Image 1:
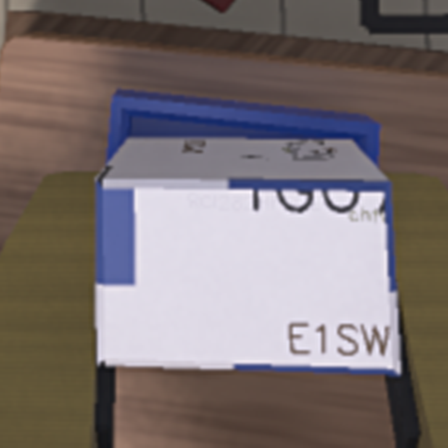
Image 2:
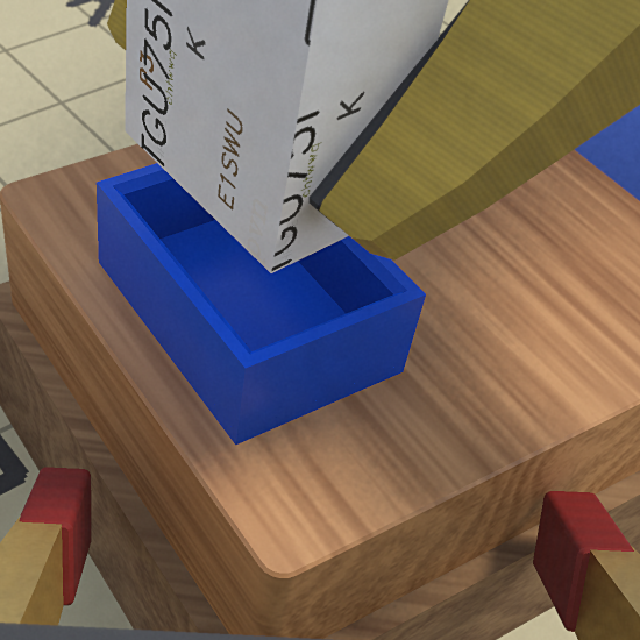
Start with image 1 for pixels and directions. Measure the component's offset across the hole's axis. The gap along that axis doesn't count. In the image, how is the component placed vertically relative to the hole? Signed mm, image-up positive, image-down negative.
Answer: +1.4 mm
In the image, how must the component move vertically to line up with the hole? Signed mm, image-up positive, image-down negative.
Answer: -1.4 mm
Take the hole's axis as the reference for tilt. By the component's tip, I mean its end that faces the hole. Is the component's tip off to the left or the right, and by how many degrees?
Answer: The right, 2°
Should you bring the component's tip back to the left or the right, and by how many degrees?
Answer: The left, 2°
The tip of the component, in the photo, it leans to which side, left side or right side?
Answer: right
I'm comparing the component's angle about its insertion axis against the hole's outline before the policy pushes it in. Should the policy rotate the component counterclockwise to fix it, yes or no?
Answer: No.
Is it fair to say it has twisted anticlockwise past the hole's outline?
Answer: Yes
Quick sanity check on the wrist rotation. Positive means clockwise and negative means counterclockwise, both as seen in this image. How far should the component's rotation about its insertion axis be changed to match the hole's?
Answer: 6°
